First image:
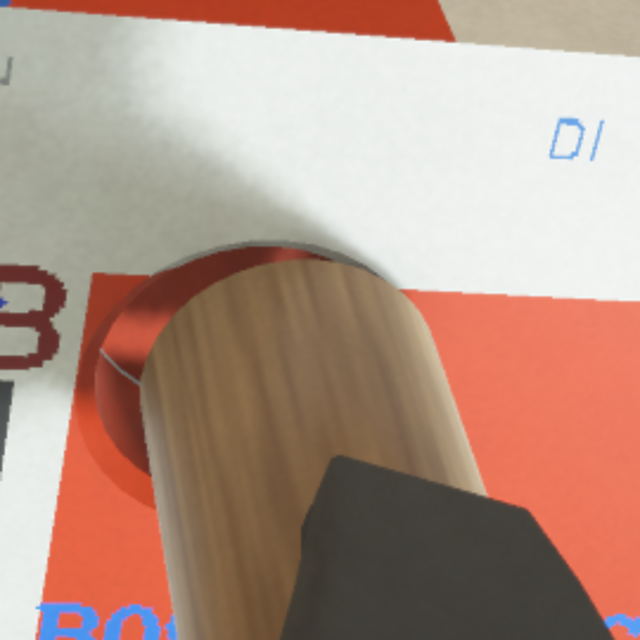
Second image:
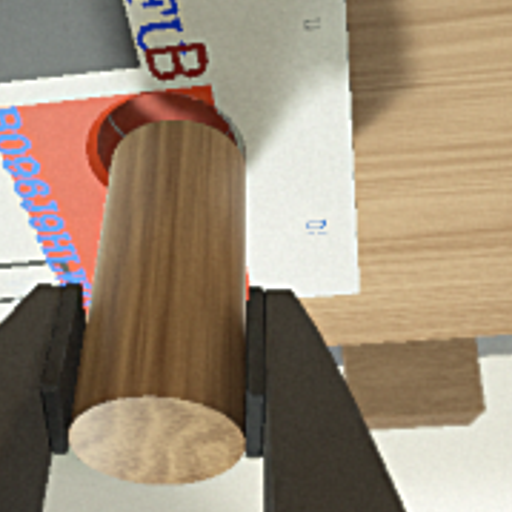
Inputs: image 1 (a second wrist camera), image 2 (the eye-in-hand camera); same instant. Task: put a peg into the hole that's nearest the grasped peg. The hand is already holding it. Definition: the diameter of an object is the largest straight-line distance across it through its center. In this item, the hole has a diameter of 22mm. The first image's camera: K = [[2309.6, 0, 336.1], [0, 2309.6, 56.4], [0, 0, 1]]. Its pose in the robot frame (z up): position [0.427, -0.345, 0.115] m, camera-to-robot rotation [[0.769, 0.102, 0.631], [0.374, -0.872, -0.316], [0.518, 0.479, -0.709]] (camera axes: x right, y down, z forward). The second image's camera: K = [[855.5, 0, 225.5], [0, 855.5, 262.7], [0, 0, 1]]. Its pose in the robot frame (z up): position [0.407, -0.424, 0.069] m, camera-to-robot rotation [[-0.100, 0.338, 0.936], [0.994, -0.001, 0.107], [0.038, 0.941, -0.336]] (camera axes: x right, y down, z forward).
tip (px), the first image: (289, 384)
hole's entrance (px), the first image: (252, 387)
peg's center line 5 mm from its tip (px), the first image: (301, 429)
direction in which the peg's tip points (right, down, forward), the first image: [-0.17, -0.49, 0.86]
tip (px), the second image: (178, 172)
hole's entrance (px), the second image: (166, 156)
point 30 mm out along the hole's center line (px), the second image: (151, 308)
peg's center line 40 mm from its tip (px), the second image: (161, 391)
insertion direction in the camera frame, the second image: [0.02, -0.75, 0.66]
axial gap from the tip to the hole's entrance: 1.7 mm
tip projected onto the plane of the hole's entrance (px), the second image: (179, 165)
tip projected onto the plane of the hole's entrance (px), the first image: (286, 370)

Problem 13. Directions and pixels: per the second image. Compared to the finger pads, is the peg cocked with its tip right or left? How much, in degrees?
0.0°

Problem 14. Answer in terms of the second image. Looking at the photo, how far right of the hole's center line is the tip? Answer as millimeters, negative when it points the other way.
2.1

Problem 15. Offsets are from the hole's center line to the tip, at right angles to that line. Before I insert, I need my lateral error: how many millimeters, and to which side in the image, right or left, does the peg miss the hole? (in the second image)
2.1 mm, right

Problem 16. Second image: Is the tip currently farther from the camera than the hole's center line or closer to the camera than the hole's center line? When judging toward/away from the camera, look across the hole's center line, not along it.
farther
